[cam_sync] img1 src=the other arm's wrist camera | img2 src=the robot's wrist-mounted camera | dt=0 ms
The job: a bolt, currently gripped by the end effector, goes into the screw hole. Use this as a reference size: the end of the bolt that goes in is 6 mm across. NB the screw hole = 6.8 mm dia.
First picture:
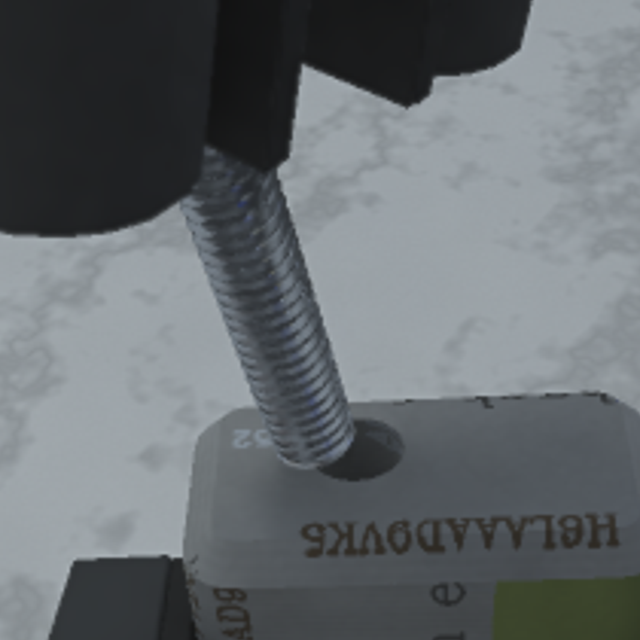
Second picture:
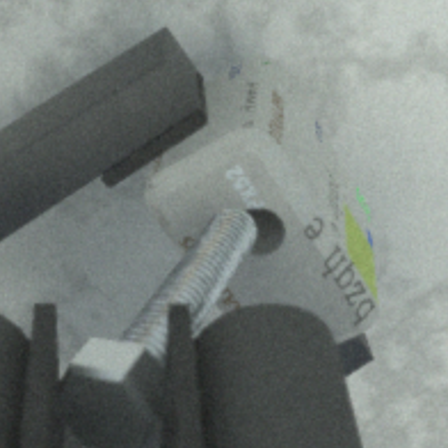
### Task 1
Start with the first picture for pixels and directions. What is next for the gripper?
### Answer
Swing the bolt's tail end 9.3° right and 9.7° away from the camera, pivoting on its tip. Shift the bolt 2.9 mm right and 1.3 mm away from the camera. Then guide it straight in.

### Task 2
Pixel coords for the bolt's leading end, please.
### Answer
[314, 438]

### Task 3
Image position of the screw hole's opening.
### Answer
[356, 449]

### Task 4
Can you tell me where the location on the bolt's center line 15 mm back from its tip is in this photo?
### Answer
[261, 283]

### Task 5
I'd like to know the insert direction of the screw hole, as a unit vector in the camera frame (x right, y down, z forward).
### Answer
[0.10, 0.67, 0.73]

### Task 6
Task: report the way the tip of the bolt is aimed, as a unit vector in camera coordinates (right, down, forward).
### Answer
[0.26, 0.52, 0.81]

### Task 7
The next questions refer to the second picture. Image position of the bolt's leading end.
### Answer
[234, 229]

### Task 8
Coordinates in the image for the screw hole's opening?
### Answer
[258, 232]

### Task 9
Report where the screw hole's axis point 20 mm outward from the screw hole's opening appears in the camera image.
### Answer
[247, 324]

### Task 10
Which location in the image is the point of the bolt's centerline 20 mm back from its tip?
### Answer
[175, 312]

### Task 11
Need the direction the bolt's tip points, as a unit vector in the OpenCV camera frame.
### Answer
[0.42, -0.38, 0.83]

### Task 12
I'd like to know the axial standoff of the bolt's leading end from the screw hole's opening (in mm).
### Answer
2.4

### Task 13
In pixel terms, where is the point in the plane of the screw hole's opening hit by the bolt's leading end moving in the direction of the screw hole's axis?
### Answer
[236, 219]

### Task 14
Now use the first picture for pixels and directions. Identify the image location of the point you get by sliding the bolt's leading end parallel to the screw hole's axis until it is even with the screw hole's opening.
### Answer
[316, 464]
